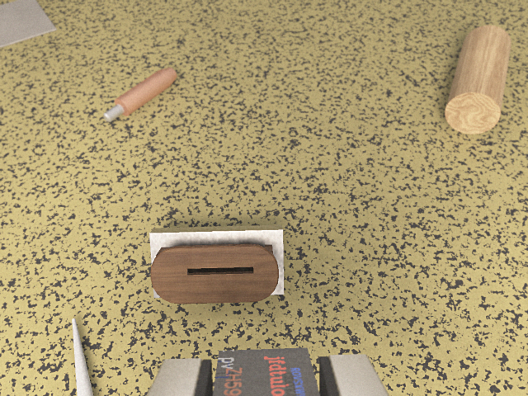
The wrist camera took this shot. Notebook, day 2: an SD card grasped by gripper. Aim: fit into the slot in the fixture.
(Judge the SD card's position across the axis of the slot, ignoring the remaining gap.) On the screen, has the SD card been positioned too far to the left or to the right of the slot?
It has been positioned too far to the right.

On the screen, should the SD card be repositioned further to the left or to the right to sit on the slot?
It should be repositioned further to the left.

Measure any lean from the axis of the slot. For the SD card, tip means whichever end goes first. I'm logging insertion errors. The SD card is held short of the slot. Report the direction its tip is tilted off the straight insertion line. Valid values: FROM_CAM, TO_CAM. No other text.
FROM_CAM

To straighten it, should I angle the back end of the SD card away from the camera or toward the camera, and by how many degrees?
Away from the camera, 3 degrees

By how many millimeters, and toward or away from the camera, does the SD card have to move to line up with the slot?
4.7 mm toward the camera.

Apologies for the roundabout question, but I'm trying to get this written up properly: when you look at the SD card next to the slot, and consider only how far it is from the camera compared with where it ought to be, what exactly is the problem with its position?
It's too far from the camera

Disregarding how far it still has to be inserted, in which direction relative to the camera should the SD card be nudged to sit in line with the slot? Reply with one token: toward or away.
toward
